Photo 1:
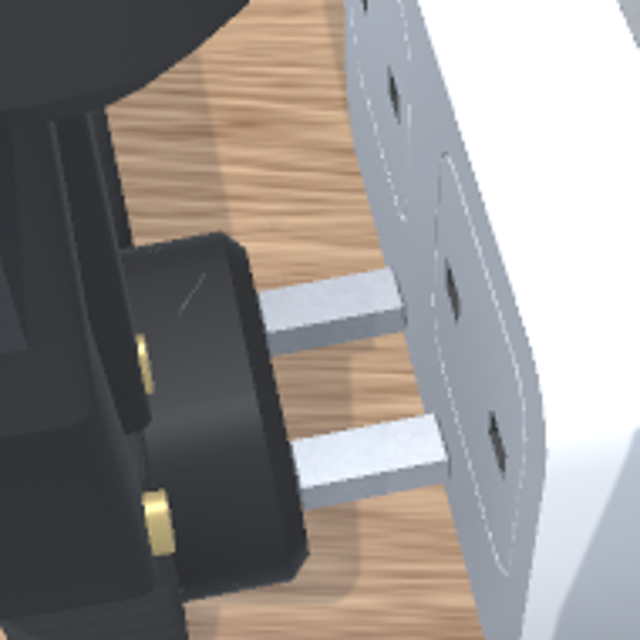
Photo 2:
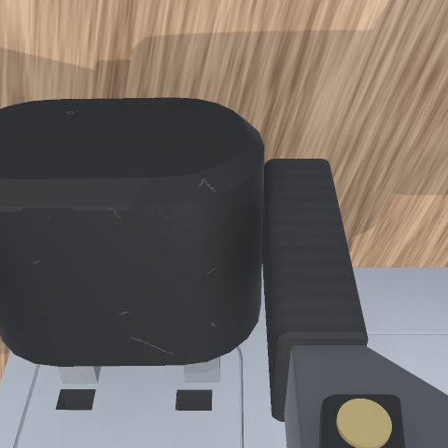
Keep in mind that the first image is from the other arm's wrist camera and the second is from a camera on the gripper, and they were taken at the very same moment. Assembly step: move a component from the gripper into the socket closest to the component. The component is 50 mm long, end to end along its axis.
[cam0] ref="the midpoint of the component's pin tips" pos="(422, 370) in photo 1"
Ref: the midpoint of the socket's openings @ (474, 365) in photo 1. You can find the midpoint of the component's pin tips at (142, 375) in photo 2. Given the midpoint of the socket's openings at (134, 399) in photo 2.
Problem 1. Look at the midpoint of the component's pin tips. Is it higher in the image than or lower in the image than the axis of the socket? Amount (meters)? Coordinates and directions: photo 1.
0.0003 m higher
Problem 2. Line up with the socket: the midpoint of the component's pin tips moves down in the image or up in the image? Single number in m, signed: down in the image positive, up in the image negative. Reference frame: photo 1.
0.0003
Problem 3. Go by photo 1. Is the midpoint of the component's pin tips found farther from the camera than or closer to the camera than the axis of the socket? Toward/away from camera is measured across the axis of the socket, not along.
Farther
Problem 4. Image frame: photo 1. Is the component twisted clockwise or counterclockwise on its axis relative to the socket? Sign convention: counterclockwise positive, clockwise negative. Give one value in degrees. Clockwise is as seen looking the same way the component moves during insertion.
0
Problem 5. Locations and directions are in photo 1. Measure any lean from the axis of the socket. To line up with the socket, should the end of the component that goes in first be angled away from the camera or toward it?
away
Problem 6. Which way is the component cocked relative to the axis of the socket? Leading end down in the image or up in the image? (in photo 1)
Up
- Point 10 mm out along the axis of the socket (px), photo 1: (383, 378)
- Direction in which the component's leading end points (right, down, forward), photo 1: [0.98, -0.20, 0.07]
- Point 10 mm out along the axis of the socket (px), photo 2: (129, 367)
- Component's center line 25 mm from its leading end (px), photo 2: (126, 275)
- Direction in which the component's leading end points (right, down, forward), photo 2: [0.02, 0.78, 0.62]
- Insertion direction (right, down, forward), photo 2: [0.00, 0.75, 0.66]
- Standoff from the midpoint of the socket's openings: 0.0053 m
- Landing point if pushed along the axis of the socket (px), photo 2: (145, 392)
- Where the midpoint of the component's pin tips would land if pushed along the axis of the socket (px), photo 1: (469, 363)
